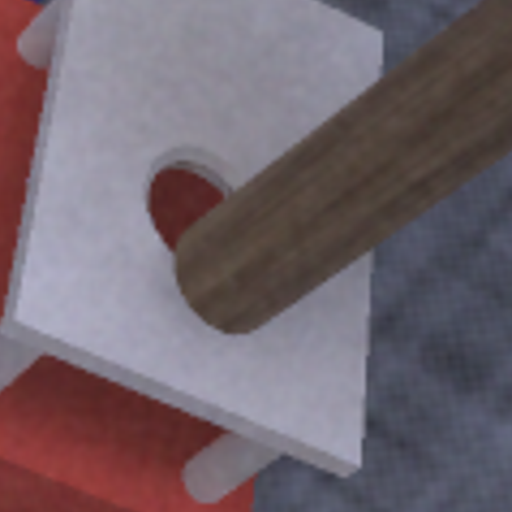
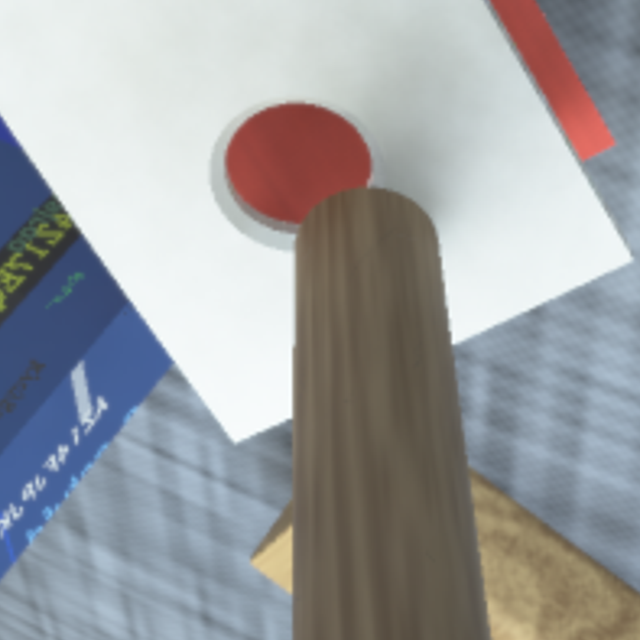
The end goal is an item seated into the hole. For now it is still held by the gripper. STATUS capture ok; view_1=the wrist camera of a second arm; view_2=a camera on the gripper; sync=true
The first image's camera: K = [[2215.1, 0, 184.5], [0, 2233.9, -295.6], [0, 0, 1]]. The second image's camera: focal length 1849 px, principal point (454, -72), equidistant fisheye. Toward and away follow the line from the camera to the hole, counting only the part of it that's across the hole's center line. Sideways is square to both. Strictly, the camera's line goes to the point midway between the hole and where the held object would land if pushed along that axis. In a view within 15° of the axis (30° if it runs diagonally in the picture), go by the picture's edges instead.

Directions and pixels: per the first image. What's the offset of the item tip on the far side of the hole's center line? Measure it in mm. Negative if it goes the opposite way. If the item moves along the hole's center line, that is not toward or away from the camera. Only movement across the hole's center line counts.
-5.3

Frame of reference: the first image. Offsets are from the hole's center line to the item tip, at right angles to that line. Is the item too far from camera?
No

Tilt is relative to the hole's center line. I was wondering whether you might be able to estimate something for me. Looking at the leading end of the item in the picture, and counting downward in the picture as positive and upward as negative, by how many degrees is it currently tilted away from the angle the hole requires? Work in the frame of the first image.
-2°

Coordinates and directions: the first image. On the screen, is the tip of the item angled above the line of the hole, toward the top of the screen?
Yes
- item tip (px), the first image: (224, 277)
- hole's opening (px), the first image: (205, 210)
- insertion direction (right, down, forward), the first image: [-0.51, 0.59, 0.62]
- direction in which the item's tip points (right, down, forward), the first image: [-0.54, 0.56, 0.62]
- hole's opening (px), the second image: (297, 175)
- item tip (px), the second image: (366, 250)
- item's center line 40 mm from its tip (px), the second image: (386, 567)
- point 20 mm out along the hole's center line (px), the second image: (284, 307)
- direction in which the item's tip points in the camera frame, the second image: [-0.07, -0.35, 0.93]
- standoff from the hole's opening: 1.8 mm
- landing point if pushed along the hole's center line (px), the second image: (367, 239)
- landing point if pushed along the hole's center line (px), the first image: (214, 285)

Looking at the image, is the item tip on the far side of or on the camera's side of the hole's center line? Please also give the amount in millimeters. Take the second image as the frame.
far side, 5.6 mm

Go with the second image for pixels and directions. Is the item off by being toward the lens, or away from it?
Away from the lens, 5.6 mm.

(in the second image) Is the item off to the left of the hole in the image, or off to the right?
It's off to the right.

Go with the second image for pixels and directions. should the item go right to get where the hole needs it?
no
